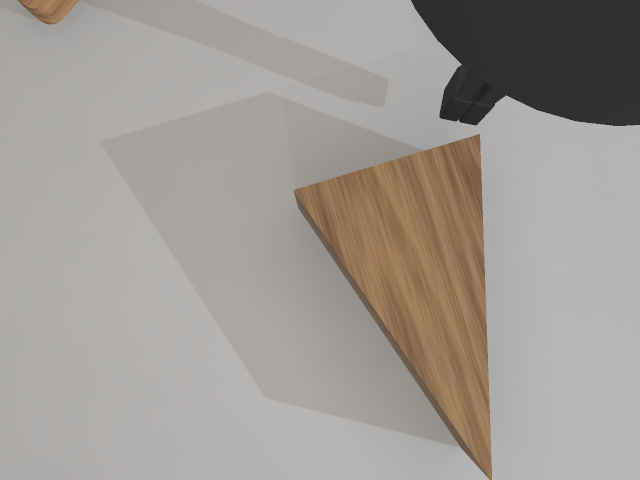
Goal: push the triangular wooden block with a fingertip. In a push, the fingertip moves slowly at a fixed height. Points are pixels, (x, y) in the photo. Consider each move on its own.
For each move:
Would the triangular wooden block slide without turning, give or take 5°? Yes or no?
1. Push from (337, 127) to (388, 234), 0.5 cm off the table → Yes
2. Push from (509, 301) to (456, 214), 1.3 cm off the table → No
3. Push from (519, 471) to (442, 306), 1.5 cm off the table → No
